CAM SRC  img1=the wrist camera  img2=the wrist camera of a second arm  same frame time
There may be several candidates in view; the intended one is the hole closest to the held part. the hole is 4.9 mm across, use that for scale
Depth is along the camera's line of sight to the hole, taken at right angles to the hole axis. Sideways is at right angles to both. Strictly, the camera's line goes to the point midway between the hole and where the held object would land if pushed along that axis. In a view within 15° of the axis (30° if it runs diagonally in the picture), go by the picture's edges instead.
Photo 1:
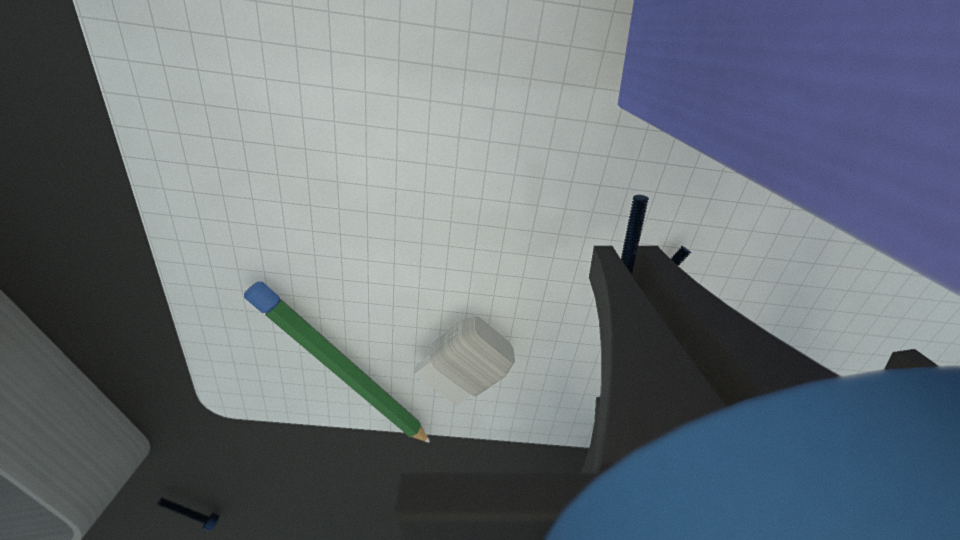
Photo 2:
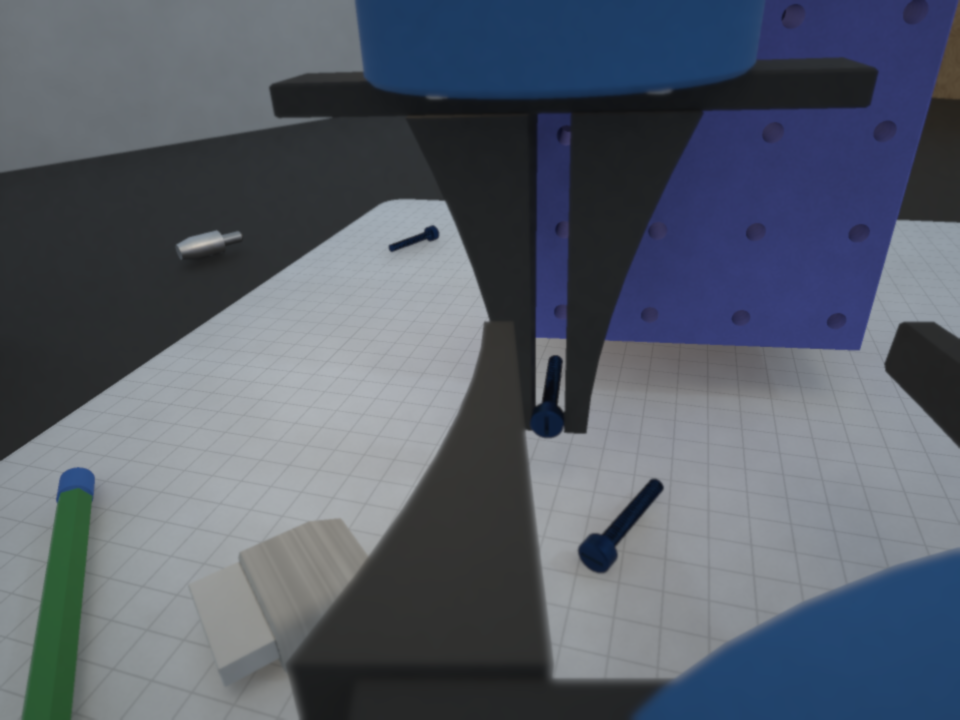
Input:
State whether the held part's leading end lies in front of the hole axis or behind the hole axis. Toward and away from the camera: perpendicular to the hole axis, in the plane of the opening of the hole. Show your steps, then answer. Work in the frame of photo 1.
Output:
Photo 1: tip at [641, 197], hole at [668, 114]
Photo 2: tip at [555, 360], hole at [562, 312]
Let g be the gap along the axis, d the offset away from photo 1's camera, and s the offset to the right in photo 1
s ≈ -2.2 mm
In photo 1 it looks 19.8 mm out along the axis: 0.99 g - 0.15 d = 19.8
In photo 2 it looks 12.9 mm out along the axis: 0.43 g + 0.79 d - 0.43 s = 12.9
Solving: g = 20.6 mm, d = 3.9 mm
Final answer: behind
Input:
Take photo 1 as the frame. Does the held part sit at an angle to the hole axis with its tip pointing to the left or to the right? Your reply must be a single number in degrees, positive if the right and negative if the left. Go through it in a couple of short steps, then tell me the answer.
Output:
Tip at [641, 197]
10 mm back along its center line: [633, 232]
If it were straight, that would be at [633, 232]
The difference has a component of 0.2 px to the left
At about 3.99 px/mm, that's 0.2 / 3.99 = 0.1 mm
Its back end leans asin(0.1 / 10) = 1° that way, so its tip points to the right
Final answer: 1
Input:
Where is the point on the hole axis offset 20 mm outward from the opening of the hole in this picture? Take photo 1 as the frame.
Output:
[649, 200]
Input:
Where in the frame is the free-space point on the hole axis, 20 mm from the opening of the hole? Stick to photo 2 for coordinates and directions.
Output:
[557, 345]
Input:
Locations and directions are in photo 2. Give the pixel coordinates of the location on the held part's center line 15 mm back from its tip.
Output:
[551, 391]
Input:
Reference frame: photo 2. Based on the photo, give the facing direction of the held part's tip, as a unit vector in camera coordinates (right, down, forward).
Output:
[0.17, -0.50, 0.85]
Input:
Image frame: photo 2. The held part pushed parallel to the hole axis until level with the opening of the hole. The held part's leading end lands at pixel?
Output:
[560, 325]
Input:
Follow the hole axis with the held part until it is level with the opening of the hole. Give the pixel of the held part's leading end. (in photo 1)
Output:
[658, 110]
